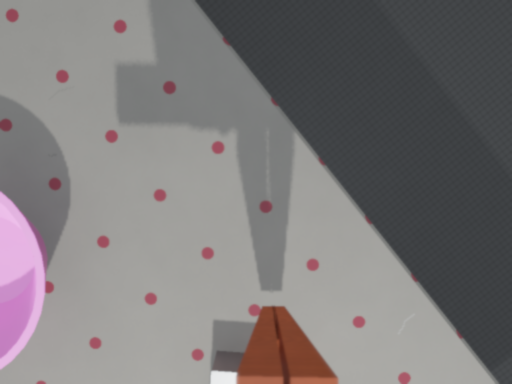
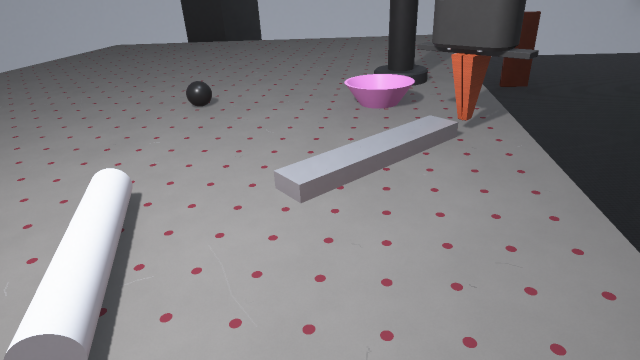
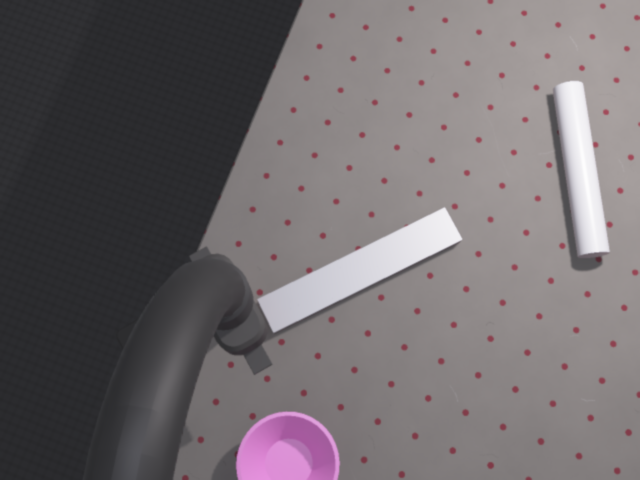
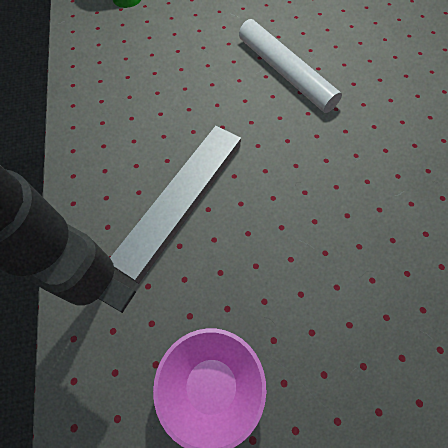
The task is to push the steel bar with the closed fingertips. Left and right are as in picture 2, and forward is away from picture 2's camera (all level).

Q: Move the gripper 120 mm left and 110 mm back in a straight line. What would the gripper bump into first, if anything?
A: The steel bar
